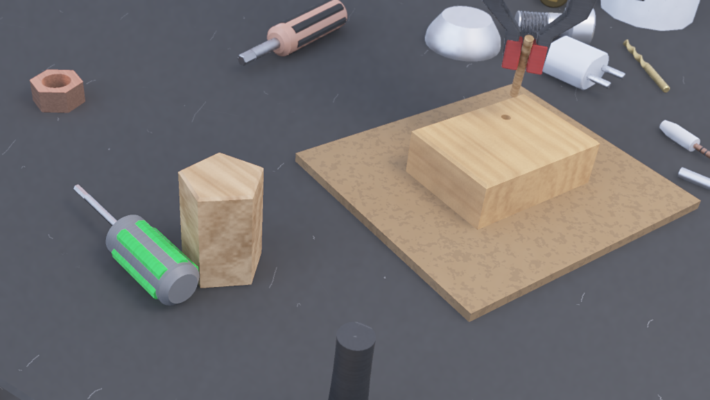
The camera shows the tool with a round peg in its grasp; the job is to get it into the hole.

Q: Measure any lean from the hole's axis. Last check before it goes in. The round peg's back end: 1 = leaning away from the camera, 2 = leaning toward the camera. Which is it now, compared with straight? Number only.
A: 2
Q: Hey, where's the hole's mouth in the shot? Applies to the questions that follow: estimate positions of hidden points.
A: x=506, y=117
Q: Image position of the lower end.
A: x=514, y=94
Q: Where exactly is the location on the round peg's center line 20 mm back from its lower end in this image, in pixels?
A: x=521, y=68
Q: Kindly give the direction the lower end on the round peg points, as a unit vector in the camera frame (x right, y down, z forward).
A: [-0.03, 0.56, 0.83]
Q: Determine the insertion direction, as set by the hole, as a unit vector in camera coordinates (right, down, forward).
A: [-0.08, 0.79, 0.60]
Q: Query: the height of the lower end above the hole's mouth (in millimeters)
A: 14.7
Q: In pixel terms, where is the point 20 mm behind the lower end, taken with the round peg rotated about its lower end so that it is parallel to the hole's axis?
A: x=521, y=60
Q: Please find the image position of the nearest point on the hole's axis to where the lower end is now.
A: x=511, y=93
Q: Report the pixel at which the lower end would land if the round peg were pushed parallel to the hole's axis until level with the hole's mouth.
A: x=508, y=117
